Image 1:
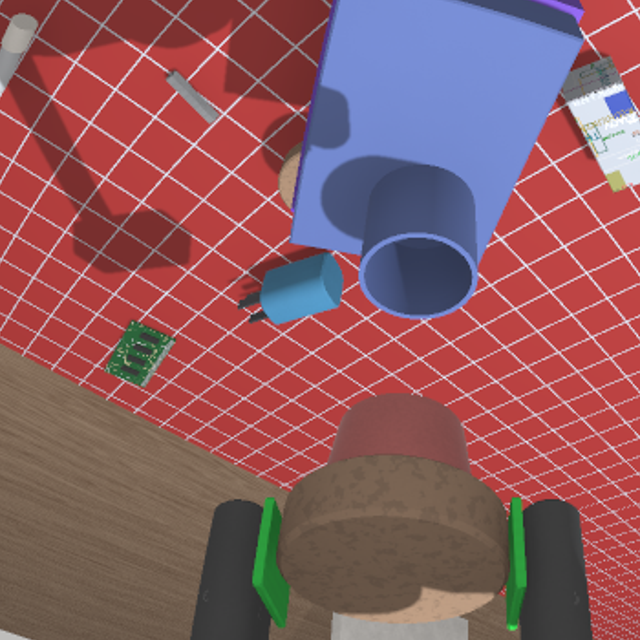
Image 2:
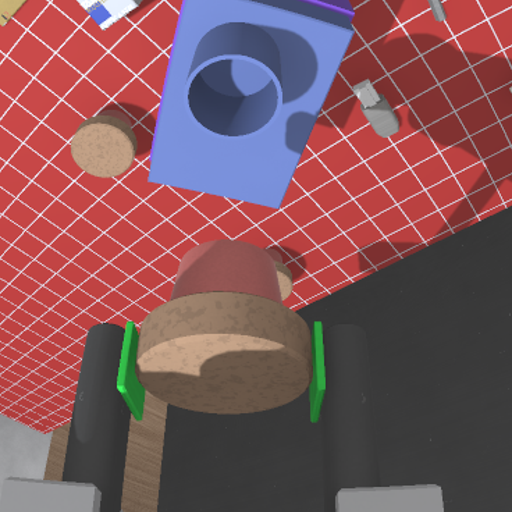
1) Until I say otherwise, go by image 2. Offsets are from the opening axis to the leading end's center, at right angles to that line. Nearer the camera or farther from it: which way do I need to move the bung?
Nearer the camera.
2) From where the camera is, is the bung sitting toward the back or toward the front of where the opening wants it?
back
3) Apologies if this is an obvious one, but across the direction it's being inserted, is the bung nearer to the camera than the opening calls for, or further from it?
further
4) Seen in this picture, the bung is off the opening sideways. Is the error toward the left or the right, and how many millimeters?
Toward the right, 2.9 mm
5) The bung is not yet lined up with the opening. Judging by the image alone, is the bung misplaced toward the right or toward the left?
Toward the right
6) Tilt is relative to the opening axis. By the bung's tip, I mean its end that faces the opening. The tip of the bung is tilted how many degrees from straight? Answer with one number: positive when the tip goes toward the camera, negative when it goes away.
+6°
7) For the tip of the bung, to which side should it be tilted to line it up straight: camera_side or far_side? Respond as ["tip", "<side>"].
["tip", "far_side"]
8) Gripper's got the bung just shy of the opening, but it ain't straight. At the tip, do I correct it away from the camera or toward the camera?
Away
